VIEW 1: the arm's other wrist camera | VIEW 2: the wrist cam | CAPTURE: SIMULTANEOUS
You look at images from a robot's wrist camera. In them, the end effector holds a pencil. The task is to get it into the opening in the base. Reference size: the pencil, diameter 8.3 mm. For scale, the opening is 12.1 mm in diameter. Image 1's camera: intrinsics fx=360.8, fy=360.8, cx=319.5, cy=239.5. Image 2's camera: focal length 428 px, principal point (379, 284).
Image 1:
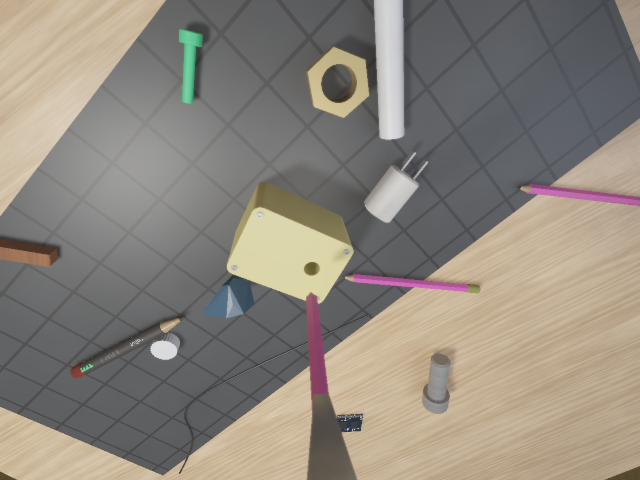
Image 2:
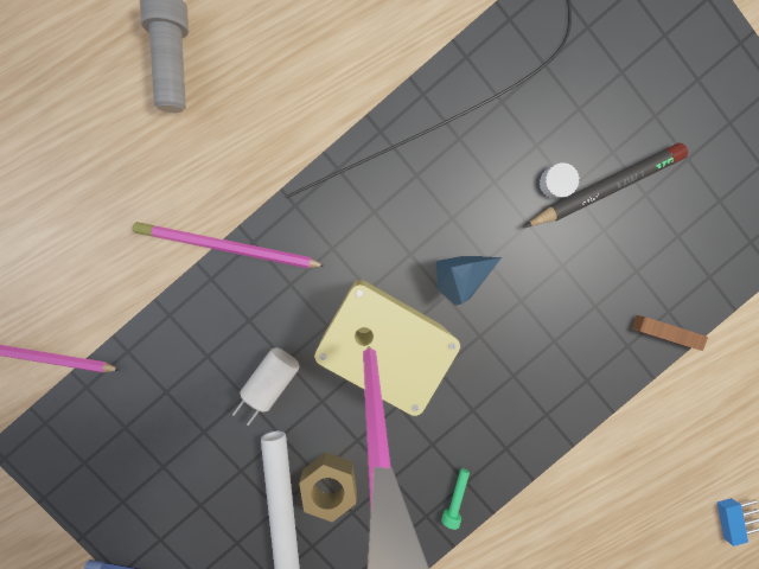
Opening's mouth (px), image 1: (311, 268)
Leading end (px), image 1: (311, 292)
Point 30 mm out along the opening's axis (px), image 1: (315, 292)
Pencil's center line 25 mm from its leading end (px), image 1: (312, 309)
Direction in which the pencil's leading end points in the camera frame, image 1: [-0.06, -0.28, 0.96]
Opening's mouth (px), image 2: (364, 336)
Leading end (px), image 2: (368, 346)
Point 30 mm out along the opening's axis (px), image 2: (364, 347)
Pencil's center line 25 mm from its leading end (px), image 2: (370, 367)
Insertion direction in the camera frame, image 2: [-0.04, -0.08, 1.00]
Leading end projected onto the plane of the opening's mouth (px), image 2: (368, 336)
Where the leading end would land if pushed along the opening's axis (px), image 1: (308, 269)

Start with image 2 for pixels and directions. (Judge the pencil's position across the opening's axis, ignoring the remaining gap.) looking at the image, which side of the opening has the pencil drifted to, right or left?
right

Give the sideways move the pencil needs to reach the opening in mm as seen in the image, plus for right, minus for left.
-2.6 mm

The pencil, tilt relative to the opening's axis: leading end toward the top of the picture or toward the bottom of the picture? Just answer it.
Up

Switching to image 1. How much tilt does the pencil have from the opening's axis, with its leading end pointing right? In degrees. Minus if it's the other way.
1
